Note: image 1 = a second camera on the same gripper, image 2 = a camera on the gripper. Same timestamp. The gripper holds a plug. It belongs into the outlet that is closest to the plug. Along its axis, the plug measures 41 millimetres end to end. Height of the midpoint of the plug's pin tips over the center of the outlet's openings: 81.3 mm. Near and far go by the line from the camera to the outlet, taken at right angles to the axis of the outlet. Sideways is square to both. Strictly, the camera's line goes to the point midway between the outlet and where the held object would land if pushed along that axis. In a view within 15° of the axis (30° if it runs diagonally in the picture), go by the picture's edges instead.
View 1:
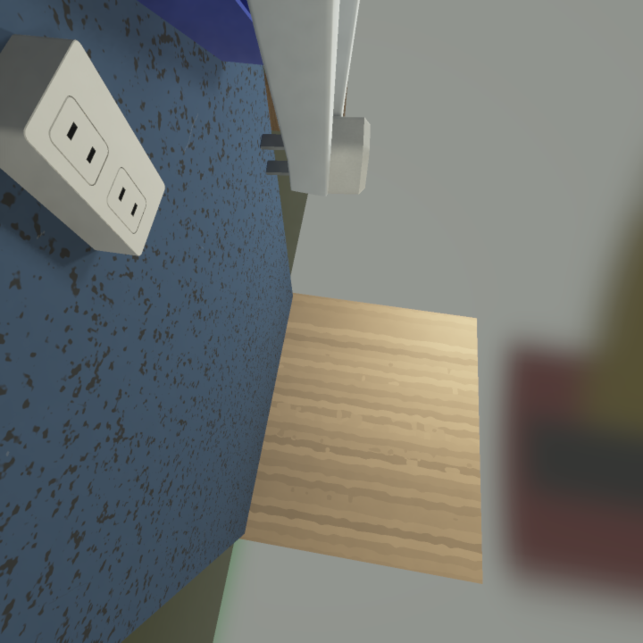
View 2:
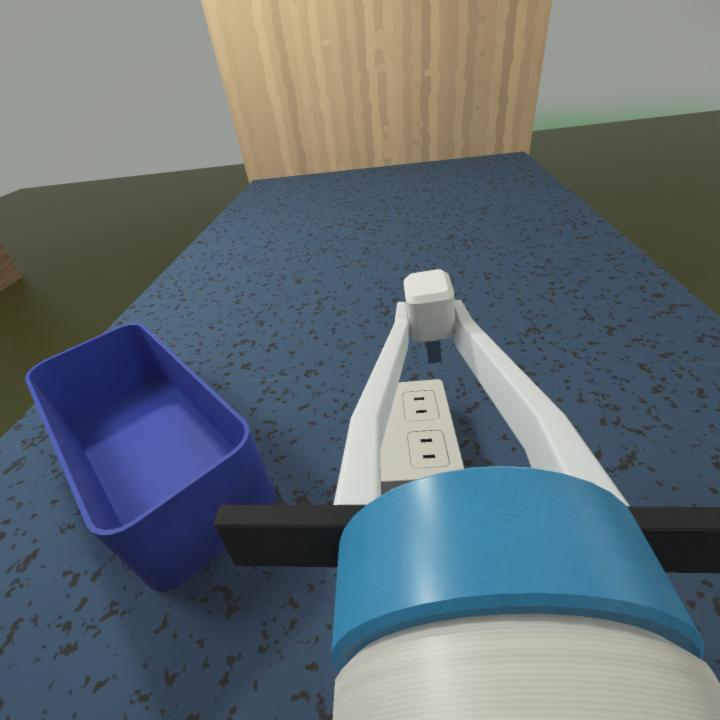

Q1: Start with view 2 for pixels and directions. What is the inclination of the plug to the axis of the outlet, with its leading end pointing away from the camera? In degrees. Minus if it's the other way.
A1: +3

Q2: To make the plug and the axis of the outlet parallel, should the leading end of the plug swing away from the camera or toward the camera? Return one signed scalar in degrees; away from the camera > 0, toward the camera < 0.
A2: -3

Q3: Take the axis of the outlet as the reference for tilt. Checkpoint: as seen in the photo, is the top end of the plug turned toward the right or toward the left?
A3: left

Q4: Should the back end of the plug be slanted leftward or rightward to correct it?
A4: It should be slanted rightward.

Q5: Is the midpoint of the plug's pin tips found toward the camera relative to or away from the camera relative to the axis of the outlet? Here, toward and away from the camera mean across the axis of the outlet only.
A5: Toward

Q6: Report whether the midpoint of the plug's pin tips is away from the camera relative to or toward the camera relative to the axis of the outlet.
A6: Toward

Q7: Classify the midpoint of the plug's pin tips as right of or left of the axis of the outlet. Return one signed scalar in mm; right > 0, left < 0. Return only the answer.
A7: +2.4

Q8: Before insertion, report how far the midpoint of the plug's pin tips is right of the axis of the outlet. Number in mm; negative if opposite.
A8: +2.4

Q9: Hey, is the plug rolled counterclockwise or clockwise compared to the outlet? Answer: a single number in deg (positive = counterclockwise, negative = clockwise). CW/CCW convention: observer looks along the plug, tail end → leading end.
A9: -2
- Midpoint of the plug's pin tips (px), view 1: (263, 155)
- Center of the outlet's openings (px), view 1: (82, 143)
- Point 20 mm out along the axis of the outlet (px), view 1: (126, 148)
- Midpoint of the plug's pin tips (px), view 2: (433, 354)
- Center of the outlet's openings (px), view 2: (427, 448)
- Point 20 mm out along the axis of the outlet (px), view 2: (427, 427)
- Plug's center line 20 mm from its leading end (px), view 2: (430, 321)
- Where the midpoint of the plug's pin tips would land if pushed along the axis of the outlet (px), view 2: (431, 456)
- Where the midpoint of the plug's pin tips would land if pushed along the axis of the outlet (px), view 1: (70, 133)

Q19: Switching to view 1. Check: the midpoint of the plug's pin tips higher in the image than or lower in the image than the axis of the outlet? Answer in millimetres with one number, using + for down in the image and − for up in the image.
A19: -3.5

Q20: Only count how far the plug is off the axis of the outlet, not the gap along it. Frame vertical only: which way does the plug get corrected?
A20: Toward the bottom
